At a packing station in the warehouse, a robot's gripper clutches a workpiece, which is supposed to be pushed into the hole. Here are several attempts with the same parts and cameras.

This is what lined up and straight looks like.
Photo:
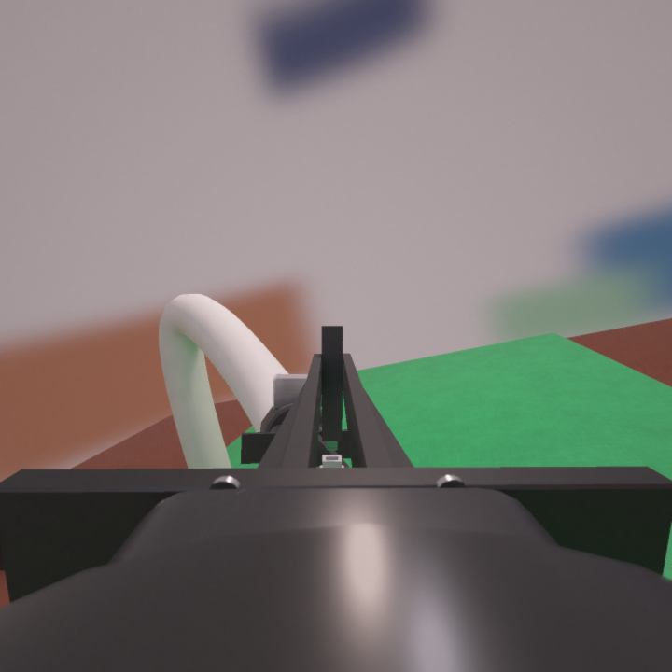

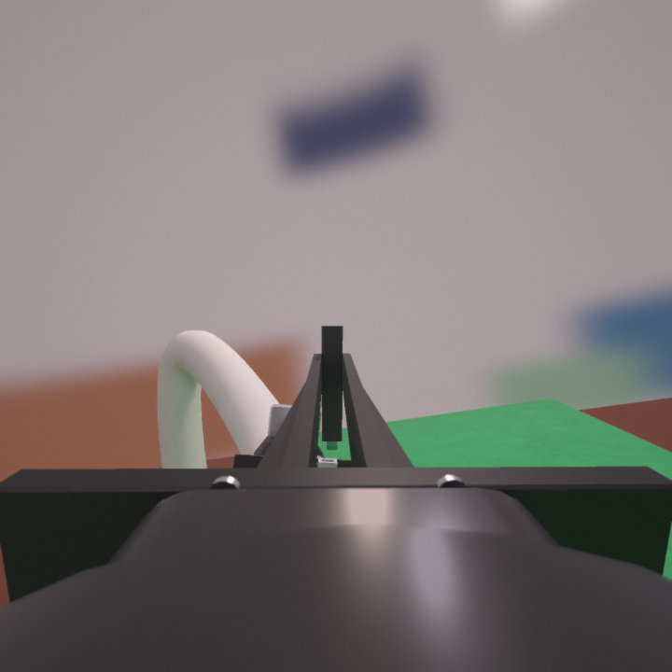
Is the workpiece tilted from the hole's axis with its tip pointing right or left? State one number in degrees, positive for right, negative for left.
3
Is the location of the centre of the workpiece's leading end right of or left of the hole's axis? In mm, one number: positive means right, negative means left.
1.8
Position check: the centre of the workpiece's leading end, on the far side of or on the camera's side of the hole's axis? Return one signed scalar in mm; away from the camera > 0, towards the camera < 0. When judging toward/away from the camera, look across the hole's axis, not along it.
-1.8
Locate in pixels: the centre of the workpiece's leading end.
(331, 449)
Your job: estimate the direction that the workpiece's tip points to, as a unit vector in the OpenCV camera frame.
[0.00, 0.99, 0.15]

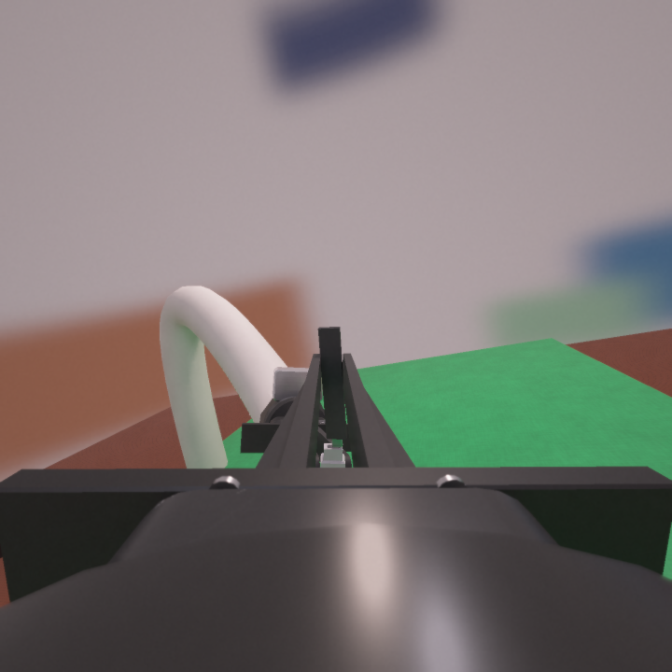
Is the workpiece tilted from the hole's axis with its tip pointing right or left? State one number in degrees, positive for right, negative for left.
6
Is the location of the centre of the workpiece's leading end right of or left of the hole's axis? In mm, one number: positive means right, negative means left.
2.1
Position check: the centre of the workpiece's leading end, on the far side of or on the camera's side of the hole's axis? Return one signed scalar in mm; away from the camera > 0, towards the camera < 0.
-0.6
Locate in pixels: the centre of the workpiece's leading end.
(337, 446)
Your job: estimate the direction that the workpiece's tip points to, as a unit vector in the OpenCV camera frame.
[0.07, 0.97, 0.23]

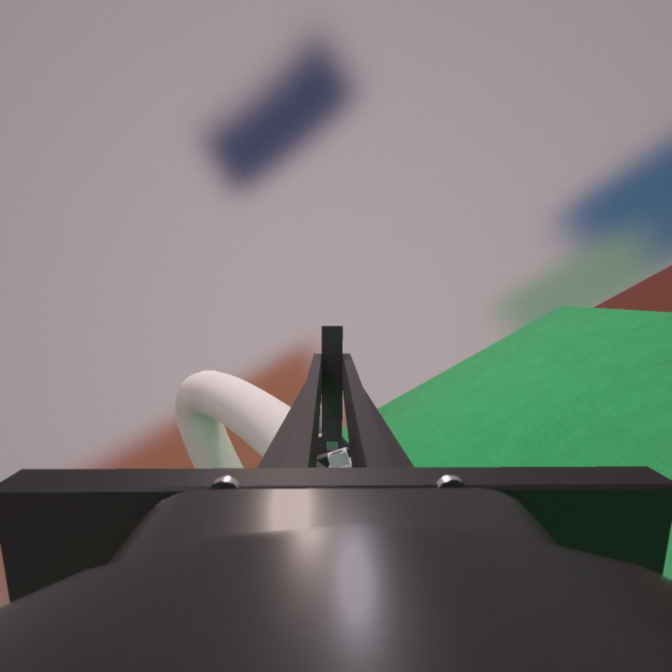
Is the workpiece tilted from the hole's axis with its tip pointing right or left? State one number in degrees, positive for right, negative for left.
-17
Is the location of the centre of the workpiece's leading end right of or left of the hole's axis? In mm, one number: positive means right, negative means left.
-1.8
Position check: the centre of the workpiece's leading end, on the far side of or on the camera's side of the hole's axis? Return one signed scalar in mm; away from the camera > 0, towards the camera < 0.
1.1
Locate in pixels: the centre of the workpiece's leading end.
(331, 449)
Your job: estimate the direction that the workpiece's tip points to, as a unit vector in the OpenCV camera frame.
[0.00, 0.99, 0.15]

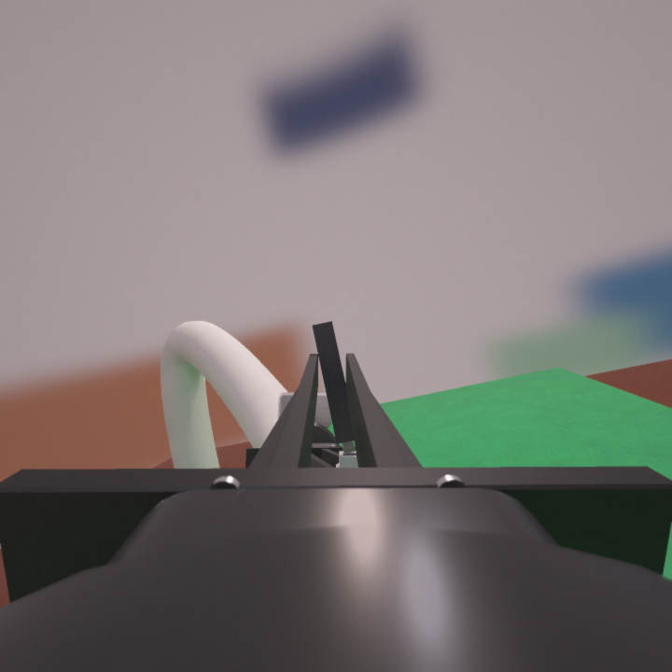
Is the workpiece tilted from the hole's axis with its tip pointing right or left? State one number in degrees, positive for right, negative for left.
13
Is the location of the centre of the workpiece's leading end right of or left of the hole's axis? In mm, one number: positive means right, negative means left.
-0.1
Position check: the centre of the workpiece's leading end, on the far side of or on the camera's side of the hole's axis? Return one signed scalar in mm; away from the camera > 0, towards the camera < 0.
-0.2
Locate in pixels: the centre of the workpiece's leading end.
(349, 452)
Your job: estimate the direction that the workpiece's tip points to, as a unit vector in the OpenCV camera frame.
[0.21, 0.96, -0.18]

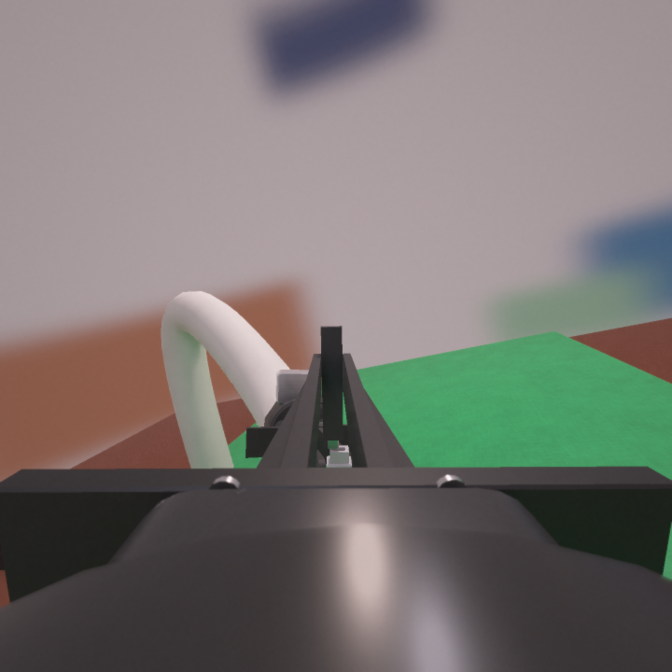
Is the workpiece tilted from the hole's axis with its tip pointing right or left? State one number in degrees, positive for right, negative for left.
1
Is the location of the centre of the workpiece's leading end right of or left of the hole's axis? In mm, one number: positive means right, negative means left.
-3.0
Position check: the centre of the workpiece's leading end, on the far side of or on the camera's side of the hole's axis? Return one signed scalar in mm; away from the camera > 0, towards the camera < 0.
-0.1
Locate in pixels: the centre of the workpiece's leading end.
(333, 448)
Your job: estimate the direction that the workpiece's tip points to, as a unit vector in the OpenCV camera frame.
[0.02, 0.98, 0.19]
